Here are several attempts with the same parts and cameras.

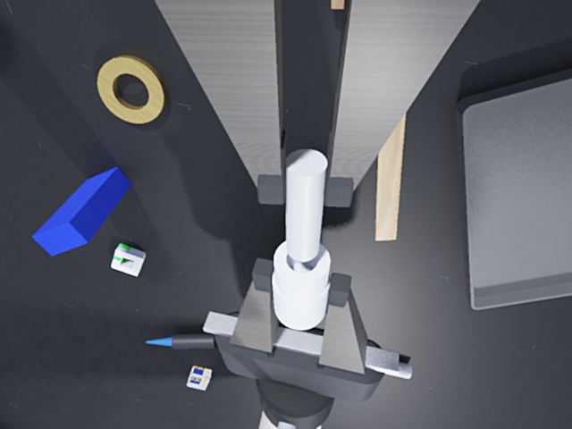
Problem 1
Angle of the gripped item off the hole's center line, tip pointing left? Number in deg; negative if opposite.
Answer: 0
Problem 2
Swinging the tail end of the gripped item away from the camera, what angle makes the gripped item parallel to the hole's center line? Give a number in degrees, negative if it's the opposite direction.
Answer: 0
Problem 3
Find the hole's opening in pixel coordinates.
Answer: [302, 259]

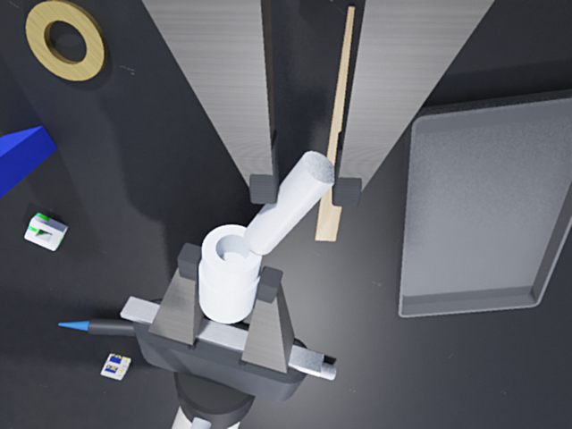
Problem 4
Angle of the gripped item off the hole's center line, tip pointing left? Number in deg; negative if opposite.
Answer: 19
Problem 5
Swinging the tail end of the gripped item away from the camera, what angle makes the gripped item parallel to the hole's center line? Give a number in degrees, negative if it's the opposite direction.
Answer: 0
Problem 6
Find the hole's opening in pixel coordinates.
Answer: [233, 248]

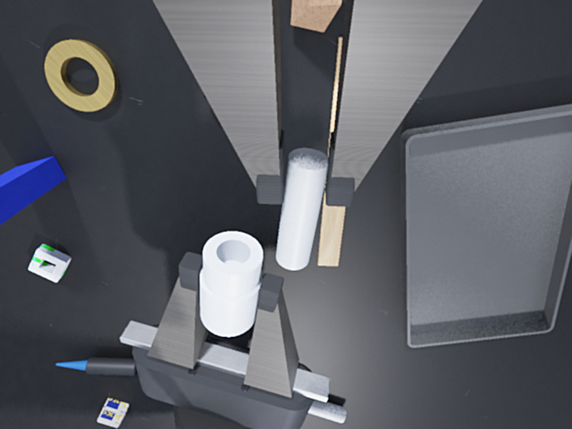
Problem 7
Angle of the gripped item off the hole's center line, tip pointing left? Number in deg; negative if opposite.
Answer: -3
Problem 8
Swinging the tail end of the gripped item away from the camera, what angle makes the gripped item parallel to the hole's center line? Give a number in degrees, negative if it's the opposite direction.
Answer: -1
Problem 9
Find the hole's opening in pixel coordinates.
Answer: [233, 252]

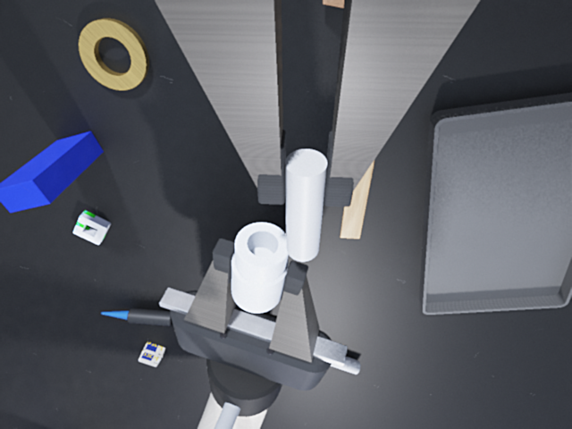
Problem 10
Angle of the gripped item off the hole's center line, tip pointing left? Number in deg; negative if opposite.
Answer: -8
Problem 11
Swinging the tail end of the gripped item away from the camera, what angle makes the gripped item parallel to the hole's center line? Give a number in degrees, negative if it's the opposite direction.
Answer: 0
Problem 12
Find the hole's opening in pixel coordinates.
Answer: [262, 243]

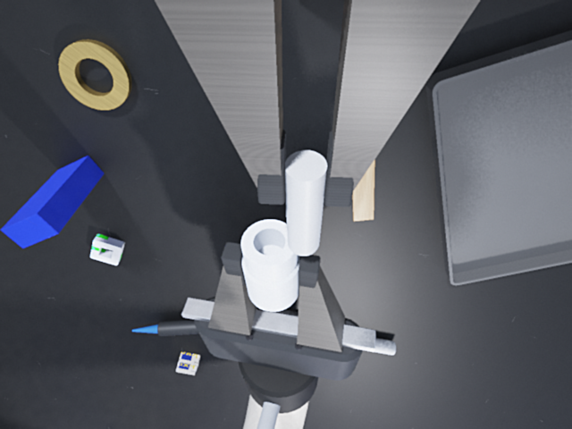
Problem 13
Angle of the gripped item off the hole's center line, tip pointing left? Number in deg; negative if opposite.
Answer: 0
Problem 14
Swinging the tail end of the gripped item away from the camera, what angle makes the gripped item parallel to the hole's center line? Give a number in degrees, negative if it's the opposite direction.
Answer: 3
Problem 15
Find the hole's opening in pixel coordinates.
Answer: [269, 241]

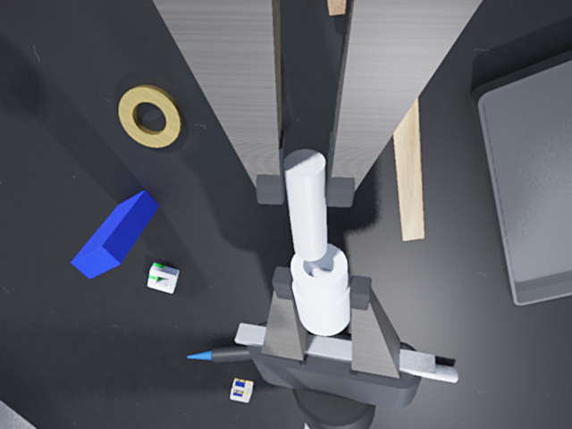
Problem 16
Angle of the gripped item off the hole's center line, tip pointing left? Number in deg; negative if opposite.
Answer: 2
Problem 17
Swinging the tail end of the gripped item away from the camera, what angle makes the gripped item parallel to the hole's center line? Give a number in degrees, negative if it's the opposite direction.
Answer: 2
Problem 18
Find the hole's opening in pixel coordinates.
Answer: [318, 264]

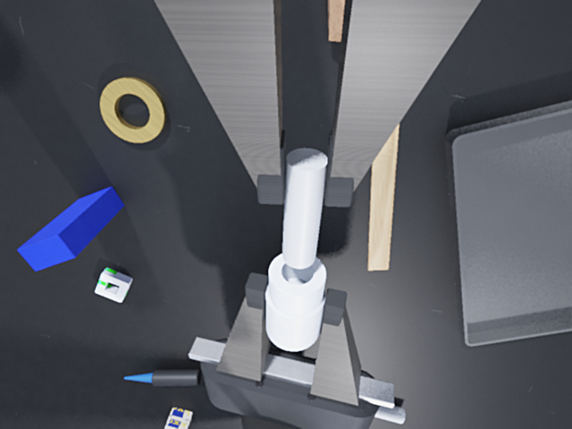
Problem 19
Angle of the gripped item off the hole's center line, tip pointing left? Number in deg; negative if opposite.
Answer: 0
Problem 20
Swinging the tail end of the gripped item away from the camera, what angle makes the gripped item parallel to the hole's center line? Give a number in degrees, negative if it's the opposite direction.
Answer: 0
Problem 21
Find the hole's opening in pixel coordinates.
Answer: [297, 271]

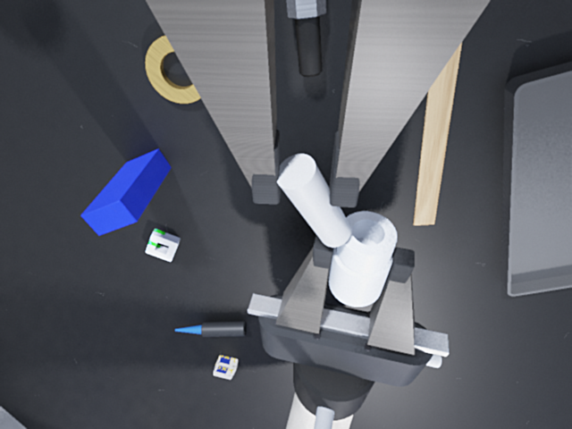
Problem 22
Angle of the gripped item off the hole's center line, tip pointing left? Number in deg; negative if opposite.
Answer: -18
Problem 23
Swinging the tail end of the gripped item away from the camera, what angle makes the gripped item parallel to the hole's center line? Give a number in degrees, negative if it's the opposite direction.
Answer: 17
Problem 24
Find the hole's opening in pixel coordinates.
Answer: [368, 232]
